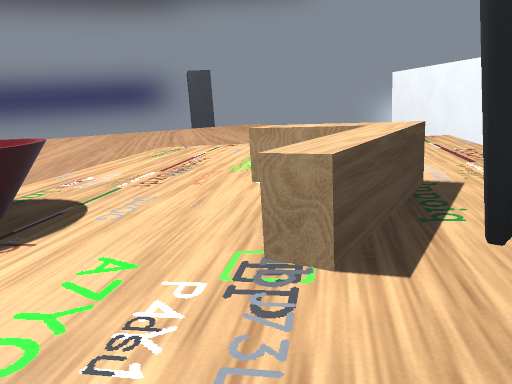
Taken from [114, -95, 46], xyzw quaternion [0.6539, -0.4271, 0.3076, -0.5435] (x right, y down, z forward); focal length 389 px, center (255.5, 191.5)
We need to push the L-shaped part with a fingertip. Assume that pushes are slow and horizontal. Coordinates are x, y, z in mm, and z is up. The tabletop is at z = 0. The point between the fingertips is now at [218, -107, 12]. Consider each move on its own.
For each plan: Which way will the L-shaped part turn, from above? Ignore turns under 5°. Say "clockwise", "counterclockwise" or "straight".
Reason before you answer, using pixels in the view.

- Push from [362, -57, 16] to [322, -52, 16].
Center of mass: [341, 164]
Path: [382, 146] to [360, 155]
The line of the push goes through the center of mass.
That leaves almost no lever to turn it.
Answer: straight

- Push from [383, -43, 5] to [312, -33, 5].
Center of mass: [341, 164]
Path: [366, 158] to [320, 178]
Looking along the push, its line passes 18 mm right of the center of mass.
Pushing on the right turns it counterclockwise.
Answer: counterclockwise

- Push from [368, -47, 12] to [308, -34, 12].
Center of mass: [341, 164]
Path: [368, 152] to [320, 167]
Looking along the push, its line passes 17 mm right of the center of mass.
Pushing on the right turns it counterclockwise.
Answer: counterclockwise

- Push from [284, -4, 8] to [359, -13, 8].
Center of mass: [341, 164]
Path: [248, 182] to [312, 159]
Looking along the push, its line passes 43 mm left of the center of mass.
Pushing on the left turns it clockwise.
Answer: clockwise

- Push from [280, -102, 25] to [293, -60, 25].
Center of mass: [341, 164]
Path: [474, 149] to [364, 146]
Looking along the push, its line passes 1 mm right of the center of mass.
That leaves almost no lever to turn it.
Answer: straight

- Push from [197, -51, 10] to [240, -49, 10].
Center of mass: [341, 164]
Path: [253, 248] to [303, 205]
Looking along the push, its line passes 2 mm left of the center of mass.
That leaves almost no lever to turn it.
Answer: straight

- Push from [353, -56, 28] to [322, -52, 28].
Center of mass: [341, 164]
Path: [379, 128] to [361, 133]
Looking along the push, its line passes 1 mm left of the center of mass.
That leaves almost no lever to turn it.
Answer: straight
